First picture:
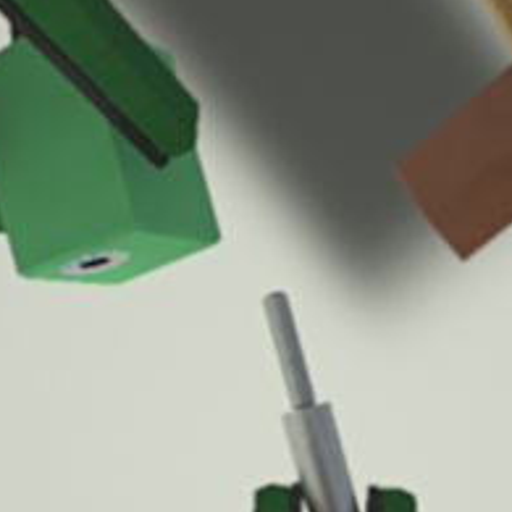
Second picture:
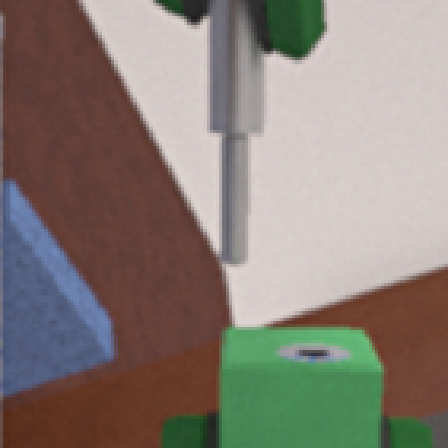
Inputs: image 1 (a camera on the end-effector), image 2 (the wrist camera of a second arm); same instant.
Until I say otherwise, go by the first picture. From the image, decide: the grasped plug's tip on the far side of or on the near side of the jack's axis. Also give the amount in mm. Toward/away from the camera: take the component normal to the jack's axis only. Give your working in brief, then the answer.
The first picture: tip at (273, 293), jack at (94, 262)
The second picture: tip at (233, 263), jack at (313, 353)
Let g be the gap along the axis, d the offset away from the first picture's camera, and s the offset to the right in the first picture
s ≈ 22.7 mm
In the first picture it looks 10.4 mm out along the axis: 0.97 g + 0.24 d - 0.02 s = 10.4
In the second picture it looks -12.0 mm across the axis (right is positive): 0.43 d - 0.9 s = -12.0
Solving: g = 6.3 mm, d = 19.6 mm
Final answer: Far side, 19.6 mm
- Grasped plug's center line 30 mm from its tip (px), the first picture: (326, 484)
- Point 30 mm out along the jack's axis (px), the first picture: (158, 488)
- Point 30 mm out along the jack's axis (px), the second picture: (323, 93)
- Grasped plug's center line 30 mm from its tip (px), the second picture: (237, 41)
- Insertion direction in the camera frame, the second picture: [-0.02, 0.95, 0.31]
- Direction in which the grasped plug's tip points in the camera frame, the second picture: [-0.02, 0.95, 0.31]
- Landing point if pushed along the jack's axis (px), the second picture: (233, 307)
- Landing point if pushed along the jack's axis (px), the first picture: (262, 253)
